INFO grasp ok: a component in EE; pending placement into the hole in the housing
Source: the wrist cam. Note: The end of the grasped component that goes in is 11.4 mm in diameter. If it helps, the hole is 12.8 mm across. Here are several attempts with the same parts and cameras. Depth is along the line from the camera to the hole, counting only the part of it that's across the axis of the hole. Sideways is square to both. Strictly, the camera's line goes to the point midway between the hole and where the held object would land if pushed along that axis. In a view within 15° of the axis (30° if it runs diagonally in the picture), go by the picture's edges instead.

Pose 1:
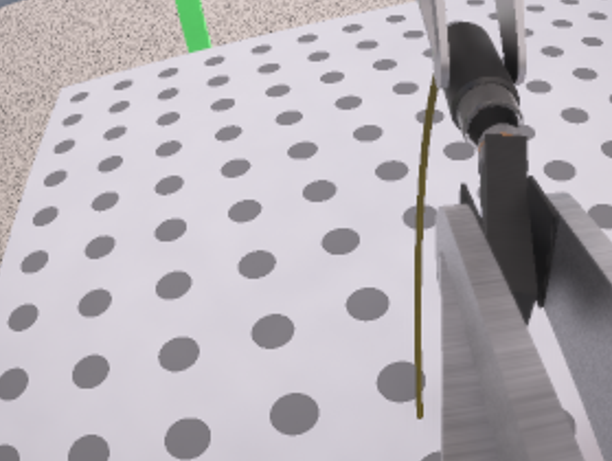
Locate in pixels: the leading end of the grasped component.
(502, 141)

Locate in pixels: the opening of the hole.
(493, 127)

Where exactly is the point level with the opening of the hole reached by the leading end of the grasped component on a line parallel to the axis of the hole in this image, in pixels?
(494, 120)

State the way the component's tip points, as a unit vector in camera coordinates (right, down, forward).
[0.24, -0.58, 0.78]

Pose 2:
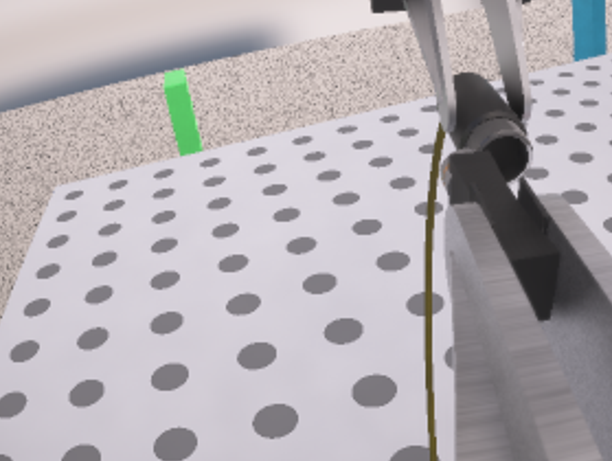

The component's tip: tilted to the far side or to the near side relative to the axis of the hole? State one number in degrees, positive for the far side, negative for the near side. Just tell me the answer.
2

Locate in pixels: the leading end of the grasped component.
(461, 168)

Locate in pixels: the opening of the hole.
(504, 160)

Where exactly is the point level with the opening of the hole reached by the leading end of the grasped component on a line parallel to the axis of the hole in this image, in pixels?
(459, 163)

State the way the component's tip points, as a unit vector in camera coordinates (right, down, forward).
[-0.01, -0.34, 0.94]
